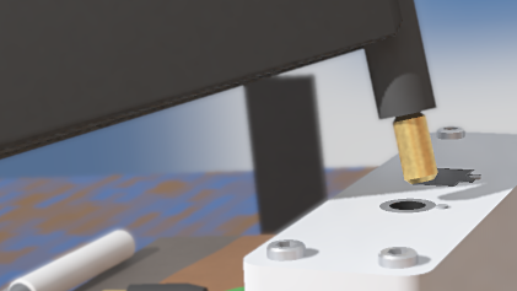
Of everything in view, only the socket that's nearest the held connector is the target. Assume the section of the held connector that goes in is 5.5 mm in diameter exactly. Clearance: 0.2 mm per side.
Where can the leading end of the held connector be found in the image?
(422, 181)
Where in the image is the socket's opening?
(407, 205)
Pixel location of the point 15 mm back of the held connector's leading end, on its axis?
(402, 89)
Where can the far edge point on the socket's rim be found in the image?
(407, 201)
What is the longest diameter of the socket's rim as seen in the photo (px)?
36
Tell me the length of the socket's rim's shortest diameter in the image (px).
9
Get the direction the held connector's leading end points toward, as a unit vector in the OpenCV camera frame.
[0.21, 0.98, 0.06]
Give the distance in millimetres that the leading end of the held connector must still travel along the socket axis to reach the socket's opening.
3.7 mm
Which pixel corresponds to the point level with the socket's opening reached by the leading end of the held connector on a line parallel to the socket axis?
(422, 204)
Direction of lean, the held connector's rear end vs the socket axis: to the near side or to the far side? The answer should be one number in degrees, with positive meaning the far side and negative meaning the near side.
+10
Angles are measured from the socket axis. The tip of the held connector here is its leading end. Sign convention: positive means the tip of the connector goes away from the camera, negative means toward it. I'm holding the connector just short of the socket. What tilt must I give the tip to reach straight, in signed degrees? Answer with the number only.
10
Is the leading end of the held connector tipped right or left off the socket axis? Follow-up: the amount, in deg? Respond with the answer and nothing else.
11° right
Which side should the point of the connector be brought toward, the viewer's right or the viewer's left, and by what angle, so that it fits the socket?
The viewer's left, 11°
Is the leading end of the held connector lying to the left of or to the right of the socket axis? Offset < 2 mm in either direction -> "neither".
right
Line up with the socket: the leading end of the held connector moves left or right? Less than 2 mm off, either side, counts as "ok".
left
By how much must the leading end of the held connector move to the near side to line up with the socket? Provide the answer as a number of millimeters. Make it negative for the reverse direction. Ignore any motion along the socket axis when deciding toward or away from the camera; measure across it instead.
+0.9
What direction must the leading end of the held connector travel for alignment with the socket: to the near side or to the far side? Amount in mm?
0.9 mm to the near side
